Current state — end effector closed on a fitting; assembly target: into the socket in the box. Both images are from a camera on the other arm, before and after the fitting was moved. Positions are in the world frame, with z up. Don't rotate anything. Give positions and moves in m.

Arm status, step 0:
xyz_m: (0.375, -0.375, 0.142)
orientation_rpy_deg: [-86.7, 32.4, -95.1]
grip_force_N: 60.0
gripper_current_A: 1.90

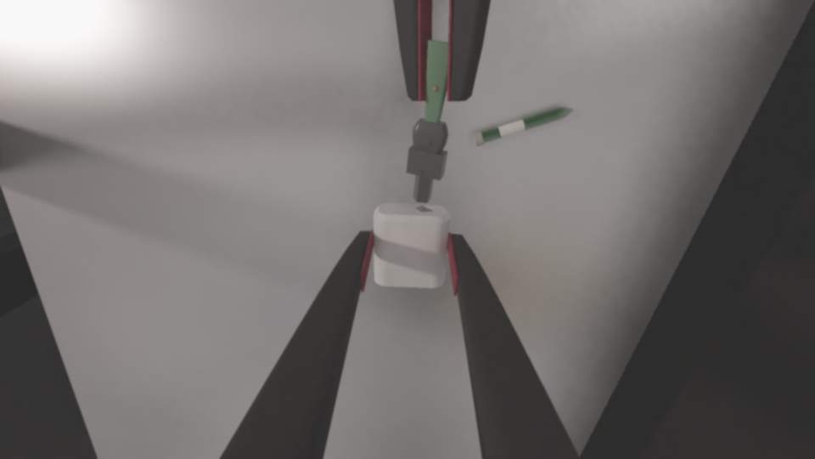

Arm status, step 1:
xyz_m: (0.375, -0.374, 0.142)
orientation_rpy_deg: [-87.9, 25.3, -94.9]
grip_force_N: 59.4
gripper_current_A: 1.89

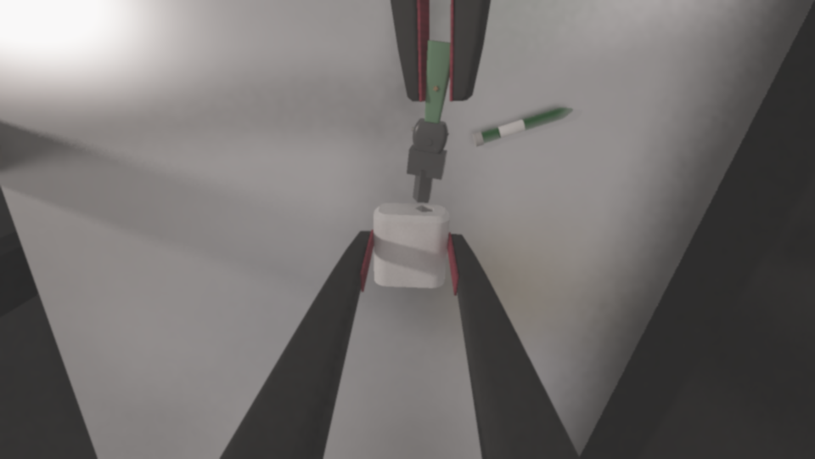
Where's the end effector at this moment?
(0.375, -0.374, 0.142)
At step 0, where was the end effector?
(0.375, -0.375, 0.142)
